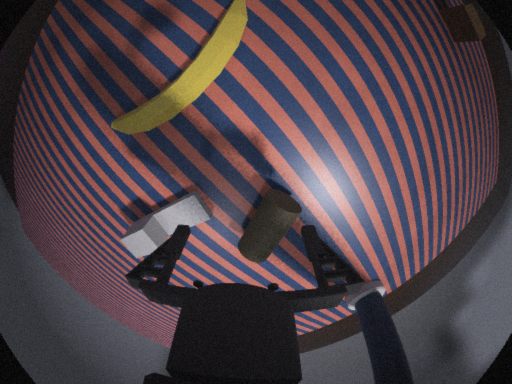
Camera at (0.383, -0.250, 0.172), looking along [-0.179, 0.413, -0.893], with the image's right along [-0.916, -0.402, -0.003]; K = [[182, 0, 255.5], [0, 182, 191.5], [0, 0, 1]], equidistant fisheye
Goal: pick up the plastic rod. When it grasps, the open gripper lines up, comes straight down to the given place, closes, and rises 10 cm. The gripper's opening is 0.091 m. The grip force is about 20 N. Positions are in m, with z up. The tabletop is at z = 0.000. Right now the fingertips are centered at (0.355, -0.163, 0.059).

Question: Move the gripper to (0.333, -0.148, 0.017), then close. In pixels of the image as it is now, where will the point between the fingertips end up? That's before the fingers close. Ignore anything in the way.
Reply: (260, 221)

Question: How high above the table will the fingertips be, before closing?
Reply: 0.017 m

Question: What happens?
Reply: It's held firmly, and lifts cleanly.
